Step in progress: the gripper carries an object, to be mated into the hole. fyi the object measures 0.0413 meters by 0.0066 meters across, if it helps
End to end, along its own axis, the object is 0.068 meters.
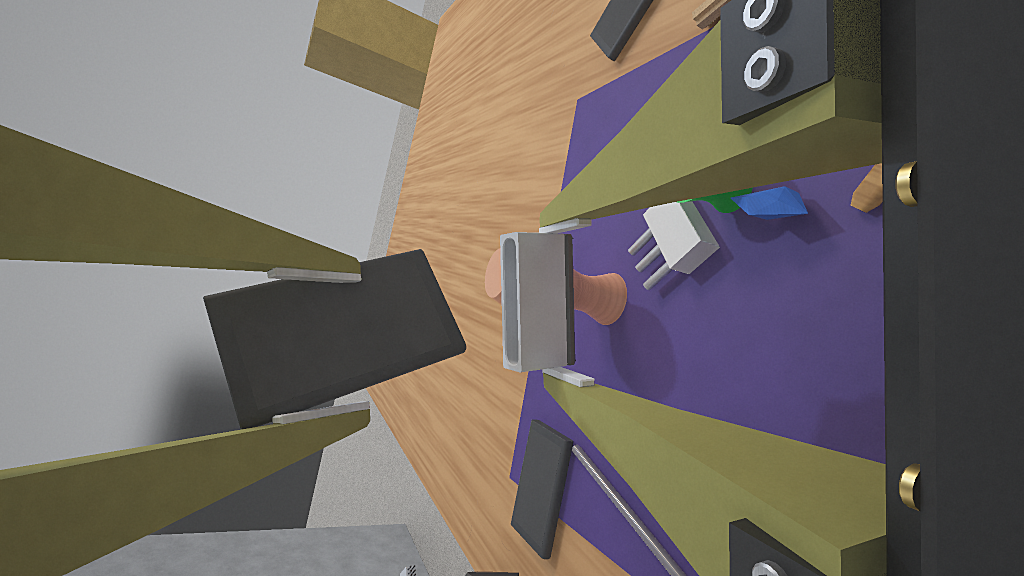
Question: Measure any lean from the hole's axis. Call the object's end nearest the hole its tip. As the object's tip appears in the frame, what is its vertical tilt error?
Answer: Tip tilted up
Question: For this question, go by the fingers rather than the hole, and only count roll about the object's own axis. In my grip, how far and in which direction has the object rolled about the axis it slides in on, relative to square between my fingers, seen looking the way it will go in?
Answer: 17.7° counterclockwise
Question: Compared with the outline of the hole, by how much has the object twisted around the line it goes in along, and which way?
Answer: Anticlockwise, 28.3°.
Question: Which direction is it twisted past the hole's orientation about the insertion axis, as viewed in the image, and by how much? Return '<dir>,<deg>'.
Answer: counterclockwise,28.3
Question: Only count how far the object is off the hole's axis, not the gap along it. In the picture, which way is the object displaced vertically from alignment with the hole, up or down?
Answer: Up
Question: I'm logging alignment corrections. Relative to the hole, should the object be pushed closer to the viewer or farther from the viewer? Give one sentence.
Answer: It should be pushed closer to the viewer.
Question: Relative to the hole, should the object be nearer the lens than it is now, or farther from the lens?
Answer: Nearer
